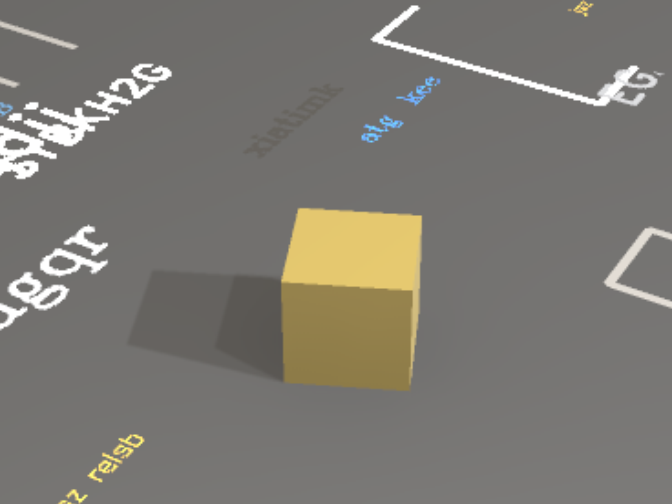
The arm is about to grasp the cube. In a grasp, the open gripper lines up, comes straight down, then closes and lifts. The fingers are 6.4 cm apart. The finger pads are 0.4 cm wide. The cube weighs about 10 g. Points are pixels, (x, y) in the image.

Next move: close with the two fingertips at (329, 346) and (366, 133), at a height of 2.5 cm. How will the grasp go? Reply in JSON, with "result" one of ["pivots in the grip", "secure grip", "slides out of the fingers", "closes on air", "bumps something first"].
{"result": "closes on air"}
